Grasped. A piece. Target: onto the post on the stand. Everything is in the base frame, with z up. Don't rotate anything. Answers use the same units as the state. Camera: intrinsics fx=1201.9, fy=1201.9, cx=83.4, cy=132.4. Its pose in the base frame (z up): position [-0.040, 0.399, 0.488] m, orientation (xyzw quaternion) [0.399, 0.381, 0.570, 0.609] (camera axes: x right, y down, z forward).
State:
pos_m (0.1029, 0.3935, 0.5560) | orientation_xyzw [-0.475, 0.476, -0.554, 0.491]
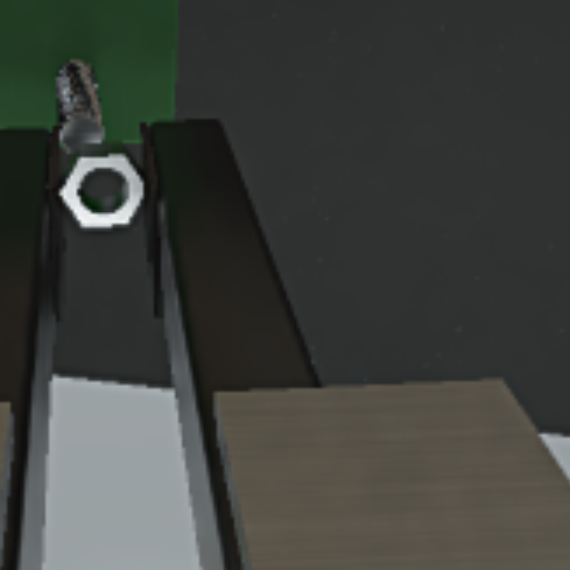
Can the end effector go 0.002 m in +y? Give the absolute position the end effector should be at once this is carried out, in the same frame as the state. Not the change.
(0.1029, 0.3955, 0.5560)
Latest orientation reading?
[-0.475, 0.476, -0.554, 0.491]
